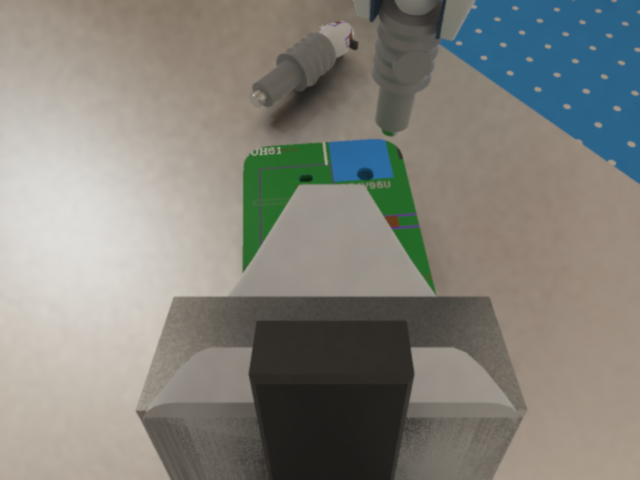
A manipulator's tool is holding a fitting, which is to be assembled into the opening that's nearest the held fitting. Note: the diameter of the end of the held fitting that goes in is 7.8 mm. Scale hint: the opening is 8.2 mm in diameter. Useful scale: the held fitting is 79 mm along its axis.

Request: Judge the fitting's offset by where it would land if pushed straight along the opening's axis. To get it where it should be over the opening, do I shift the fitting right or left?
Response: left
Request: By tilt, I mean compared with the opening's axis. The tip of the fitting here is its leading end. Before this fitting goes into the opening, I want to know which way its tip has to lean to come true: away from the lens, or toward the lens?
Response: Toward the lens
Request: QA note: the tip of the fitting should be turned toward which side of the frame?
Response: Right
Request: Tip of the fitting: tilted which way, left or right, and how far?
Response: 2° to the left
